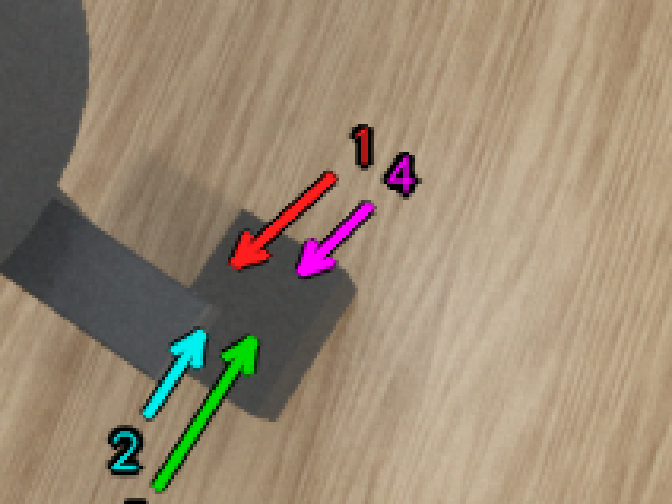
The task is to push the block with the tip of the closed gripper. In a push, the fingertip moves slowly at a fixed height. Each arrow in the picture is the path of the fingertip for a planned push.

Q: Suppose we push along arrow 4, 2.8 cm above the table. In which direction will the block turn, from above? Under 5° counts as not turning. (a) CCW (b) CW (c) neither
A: c
